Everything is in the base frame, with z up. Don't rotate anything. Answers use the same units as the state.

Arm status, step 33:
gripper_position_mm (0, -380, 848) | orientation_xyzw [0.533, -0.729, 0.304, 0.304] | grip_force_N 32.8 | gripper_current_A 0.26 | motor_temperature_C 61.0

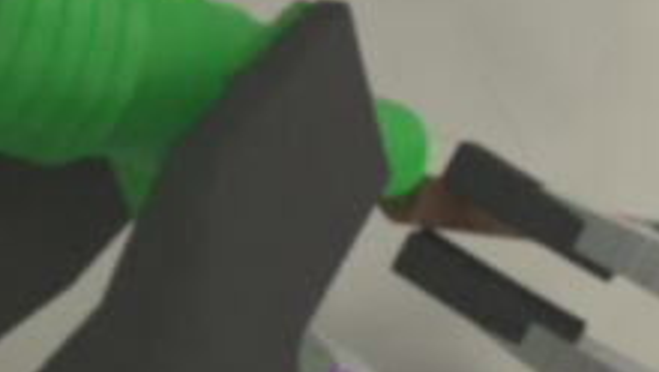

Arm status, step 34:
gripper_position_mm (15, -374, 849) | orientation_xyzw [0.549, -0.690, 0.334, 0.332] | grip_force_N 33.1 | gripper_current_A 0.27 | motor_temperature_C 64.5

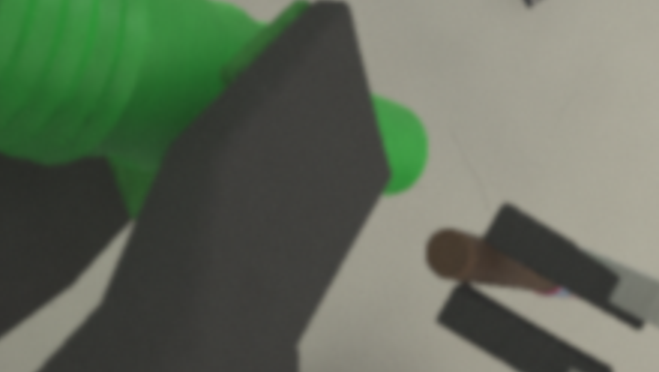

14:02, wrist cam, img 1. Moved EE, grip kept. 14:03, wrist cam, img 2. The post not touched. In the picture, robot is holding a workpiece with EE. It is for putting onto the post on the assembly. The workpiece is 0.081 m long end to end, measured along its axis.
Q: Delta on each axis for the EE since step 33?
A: (15, 6, 1)
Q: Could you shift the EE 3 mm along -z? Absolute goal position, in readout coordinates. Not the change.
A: (15, -374, 846)
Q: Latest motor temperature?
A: 64.5 C
